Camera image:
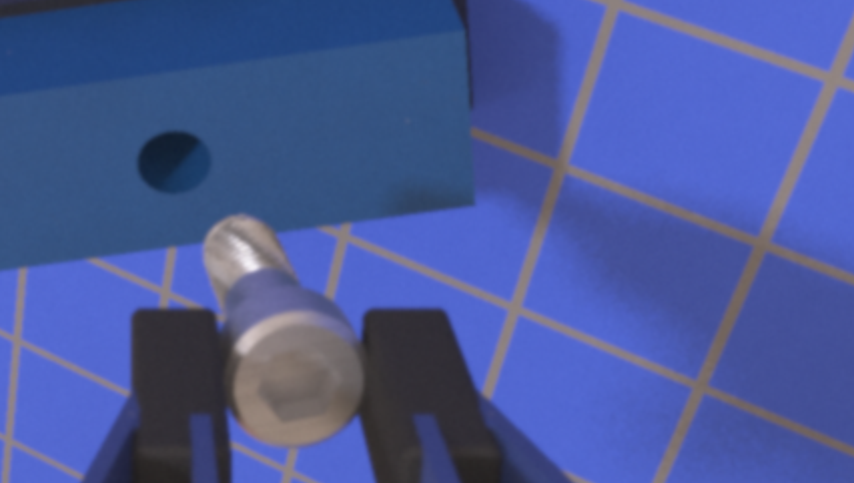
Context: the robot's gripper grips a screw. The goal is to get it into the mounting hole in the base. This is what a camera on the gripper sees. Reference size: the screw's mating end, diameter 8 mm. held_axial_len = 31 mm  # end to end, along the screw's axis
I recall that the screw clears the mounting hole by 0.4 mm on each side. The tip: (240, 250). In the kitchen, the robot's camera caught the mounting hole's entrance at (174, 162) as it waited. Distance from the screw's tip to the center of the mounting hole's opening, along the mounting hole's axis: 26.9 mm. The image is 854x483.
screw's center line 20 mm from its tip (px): (275, 331)
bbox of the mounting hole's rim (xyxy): [136, 130, 211, 194]
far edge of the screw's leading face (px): (245, 285)
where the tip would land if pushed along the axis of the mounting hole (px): (220, 115)

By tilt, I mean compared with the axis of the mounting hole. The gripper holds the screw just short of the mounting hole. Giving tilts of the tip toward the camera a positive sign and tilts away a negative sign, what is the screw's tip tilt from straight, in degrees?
-14°

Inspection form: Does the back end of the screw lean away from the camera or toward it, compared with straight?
The back end leans 14° toward the camera.

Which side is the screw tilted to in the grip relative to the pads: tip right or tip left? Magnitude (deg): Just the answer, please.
5 degrees left

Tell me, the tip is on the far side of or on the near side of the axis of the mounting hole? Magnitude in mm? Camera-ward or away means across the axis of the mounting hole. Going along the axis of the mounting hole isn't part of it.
6 mm to the near side

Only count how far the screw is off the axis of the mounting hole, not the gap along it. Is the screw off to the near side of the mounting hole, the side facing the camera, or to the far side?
near

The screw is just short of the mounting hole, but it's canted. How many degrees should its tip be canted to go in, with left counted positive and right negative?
-5°

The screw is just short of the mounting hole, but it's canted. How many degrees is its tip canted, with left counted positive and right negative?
+5°
